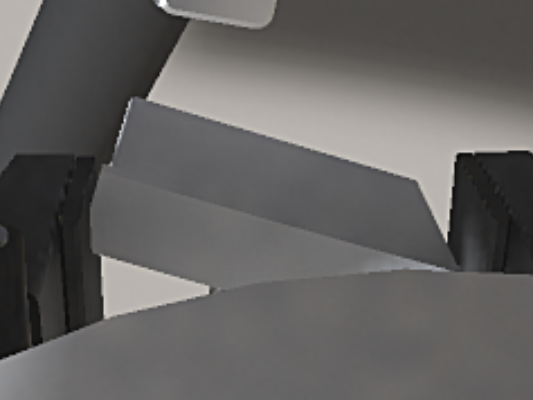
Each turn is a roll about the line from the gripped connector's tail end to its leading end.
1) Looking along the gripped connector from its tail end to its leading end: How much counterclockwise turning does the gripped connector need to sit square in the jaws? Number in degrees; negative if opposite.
17
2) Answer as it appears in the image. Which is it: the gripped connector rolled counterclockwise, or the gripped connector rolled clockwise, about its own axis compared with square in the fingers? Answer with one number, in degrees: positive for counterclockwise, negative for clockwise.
-17
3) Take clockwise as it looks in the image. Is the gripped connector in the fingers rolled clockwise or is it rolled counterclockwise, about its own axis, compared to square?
Clockwise
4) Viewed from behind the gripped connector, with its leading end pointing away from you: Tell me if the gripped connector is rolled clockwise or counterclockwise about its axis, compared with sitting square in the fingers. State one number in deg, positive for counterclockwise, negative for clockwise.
-17
